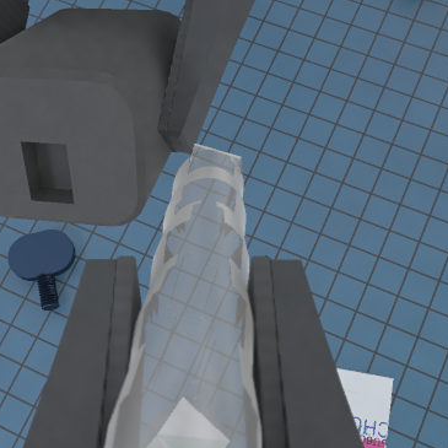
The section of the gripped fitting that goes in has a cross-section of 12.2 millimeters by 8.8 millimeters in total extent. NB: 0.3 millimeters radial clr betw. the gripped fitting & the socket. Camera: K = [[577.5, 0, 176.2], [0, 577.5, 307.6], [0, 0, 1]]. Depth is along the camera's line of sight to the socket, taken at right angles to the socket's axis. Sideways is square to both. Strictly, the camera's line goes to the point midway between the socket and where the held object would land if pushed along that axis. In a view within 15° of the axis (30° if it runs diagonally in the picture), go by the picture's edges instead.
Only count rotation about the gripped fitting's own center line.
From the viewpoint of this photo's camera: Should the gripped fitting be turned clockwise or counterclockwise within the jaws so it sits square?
counterclockwise

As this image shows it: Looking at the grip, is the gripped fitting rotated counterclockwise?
no

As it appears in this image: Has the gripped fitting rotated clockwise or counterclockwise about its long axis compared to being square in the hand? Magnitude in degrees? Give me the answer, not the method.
clockwise, 15.5°
